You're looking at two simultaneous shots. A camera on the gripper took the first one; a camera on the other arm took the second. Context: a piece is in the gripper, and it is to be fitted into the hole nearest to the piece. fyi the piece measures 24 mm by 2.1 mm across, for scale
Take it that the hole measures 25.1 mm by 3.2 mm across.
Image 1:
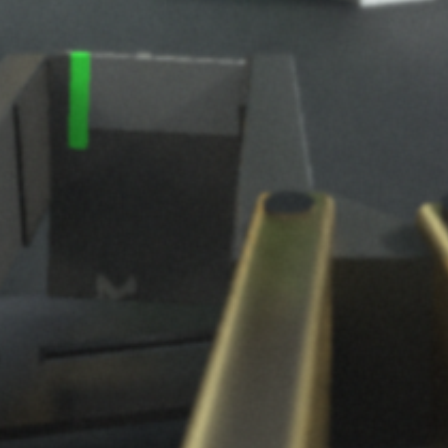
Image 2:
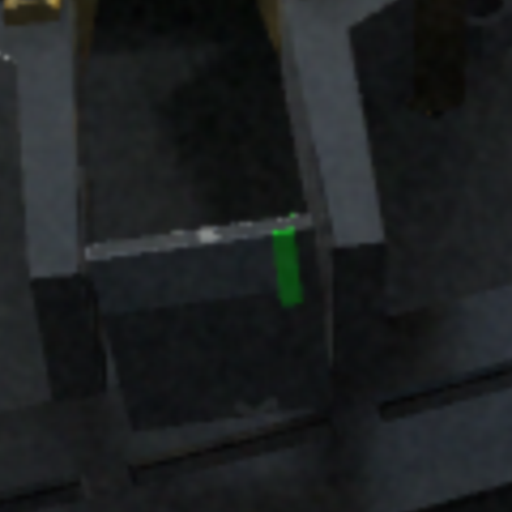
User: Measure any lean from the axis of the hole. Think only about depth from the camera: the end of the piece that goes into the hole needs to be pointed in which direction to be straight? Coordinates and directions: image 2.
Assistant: Toward the camera
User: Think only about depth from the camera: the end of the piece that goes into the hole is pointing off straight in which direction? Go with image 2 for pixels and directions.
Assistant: Away from the camera
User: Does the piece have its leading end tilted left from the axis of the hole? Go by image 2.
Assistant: no
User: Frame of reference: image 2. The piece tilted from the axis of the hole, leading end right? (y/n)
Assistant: yes
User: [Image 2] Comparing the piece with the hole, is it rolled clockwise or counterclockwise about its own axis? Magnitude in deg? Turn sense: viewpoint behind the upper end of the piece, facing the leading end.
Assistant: 11° clockwise
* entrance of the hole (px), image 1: [141, 344]
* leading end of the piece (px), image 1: [140, 299]
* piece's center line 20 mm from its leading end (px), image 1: [146, 148]
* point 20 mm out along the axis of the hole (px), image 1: [136, 201]
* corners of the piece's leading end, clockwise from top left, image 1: [49, 291], [233, 300], [232, 306], [46, 297]
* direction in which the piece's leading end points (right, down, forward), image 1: [-0.05, 0.99, 0.10]
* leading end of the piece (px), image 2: [231, 412]
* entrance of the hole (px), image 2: [235, 447]
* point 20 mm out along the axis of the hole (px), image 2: [224, 330]
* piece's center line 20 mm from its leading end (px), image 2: [212, 307]
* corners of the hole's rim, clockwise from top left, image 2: [132, 463], [328, 413], [337, 431], [138, 482]
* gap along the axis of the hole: 6.4 mm
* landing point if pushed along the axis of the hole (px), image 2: [234, 448]
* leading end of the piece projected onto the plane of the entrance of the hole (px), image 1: [142, 343]
